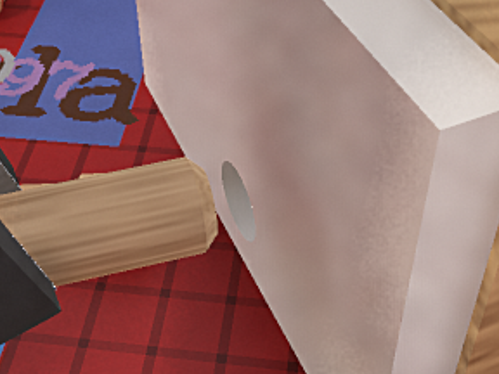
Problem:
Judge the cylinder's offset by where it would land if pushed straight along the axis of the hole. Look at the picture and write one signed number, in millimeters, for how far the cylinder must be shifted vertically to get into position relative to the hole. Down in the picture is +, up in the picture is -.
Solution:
+1.4 mm

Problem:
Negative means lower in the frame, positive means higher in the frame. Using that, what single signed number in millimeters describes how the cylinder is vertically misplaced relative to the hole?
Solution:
+1.4 mm

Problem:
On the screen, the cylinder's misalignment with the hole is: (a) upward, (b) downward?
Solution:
(a) upward

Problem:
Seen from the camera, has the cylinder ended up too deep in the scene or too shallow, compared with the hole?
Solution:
Too shallow

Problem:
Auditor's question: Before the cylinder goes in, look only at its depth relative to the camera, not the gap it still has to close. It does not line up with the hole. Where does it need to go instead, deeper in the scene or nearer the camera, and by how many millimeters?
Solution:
Deeper in the scene, 37.2 mm

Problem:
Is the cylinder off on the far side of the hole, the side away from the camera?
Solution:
No

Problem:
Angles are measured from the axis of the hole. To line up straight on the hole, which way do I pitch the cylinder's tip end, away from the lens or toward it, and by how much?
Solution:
Away from the lens, 5.4°

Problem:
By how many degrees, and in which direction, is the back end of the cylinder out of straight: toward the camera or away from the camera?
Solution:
5.4°, away from the camera

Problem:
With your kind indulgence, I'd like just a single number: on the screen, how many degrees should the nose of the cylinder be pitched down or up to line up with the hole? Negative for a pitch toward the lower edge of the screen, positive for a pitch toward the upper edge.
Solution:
+5.9°

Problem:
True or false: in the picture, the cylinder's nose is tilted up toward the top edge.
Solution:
False
